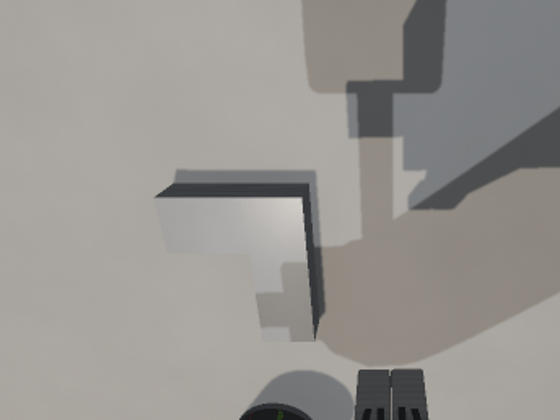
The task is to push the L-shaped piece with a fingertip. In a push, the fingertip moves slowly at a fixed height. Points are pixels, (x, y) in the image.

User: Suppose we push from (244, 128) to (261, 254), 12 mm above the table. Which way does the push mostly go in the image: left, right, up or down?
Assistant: down

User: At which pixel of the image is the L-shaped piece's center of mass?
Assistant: (261, 250)

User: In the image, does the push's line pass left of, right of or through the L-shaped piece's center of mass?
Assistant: Through it

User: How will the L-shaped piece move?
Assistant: It slides along with almost no turn.
